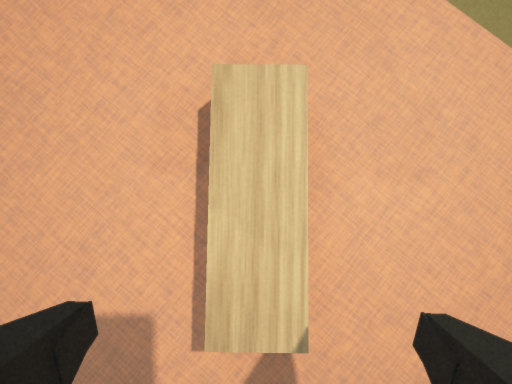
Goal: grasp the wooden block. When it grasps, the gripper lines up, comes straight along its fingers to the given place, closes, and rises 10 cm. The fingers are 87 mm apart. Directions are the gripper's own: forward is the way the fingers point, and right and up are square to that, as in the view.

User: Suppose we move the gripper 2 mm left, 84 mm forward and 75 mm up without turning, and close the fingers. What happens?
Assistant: The fingers miss it, and close on air.

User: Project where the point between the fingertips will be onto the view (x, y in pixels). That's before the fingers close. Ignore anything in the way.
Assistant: (259, 50)
